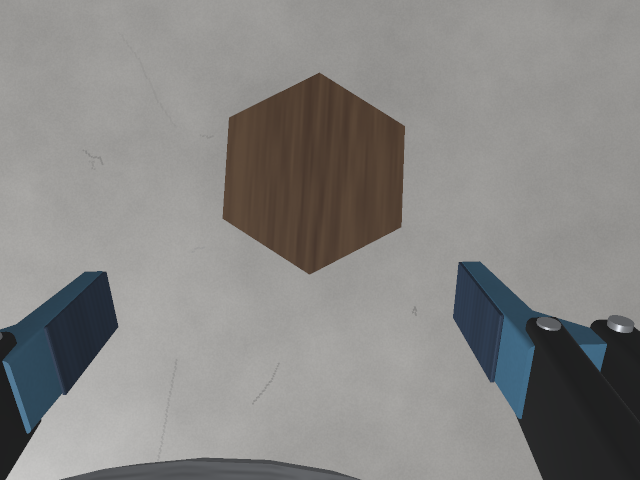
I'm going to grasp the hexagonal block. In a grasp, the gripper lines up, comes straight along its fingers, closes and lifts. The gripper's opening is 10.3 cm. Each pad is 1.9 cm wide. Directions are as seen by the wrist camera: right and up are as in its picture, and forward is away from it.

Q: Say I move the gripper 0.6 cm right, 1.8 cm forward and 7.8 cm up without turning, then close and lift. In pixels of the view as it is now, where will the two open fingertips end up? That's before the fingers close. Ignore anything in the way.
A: [155, 62] and [457, 55]

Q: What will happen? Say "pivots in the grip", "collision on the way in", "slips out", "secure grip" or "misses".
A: misses
